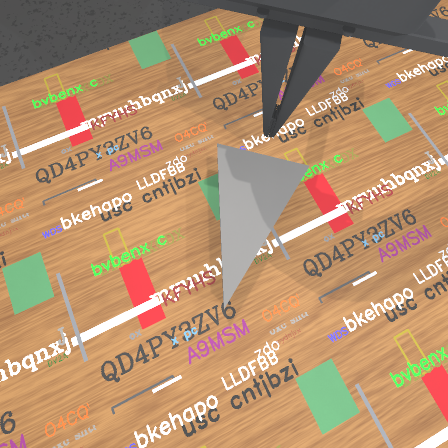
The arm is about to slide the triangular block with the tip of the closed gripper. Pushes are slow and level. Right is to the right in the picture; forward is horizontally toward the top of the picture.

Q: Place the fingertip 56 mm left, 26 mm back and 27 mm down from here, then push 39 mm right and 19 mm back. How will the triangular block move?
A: It slides, and turns clockwise by about 25° (seen from above).
